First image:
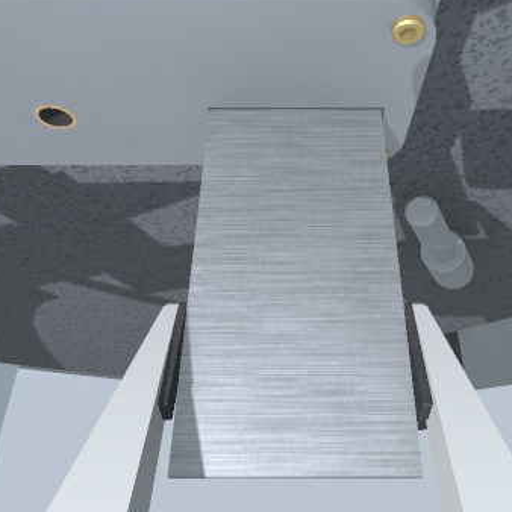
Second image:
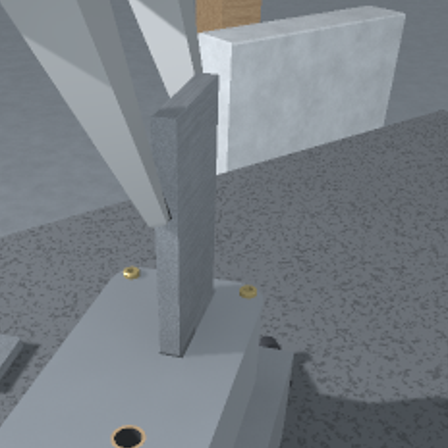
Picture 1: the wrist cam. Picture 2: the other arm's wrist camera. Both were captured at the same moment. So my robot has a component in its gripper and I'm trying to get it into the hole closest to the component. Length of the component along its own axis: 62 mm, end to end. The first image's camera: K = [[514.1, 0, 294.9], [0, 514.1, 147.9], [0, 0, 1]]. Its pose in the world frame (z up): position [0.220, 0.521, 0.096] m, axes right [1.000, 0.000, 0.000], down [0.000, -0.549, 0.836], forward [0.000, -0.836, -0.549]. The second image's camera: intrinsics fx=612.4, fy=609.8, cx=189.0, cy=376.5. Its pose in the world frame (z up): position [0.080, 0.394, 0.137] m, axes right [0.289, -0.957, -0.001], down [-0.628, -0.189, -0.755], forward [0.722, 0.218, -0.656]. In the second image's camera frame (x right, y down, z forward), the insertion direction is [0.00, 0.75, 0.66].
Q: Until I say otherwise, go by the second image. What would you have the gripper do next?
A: It's lined up and straight, so push it straight in.
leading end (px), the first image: (295, 117)
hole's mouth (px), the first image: (296, 117)
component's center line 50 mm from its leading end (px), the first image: (295, 381)
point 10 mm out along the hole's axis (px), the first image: (296, 158)
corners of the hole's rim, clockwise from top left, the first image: (207, 107), (385, 107), (380, 127), (212, 127)
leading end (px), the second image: (188, 319)
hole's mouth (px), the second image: (189, 319)
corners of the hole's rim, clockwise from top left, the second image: (195, 286), (216, 289), (182, 358), (158, 353)
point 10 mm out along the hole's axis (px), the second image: (189, 290)
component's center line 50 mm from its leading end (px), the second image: (187, 148)
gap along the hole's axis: 0.2 mm
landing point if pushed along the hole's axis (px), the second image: (188, 319)
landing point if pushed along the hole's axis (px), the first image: (295, 116)
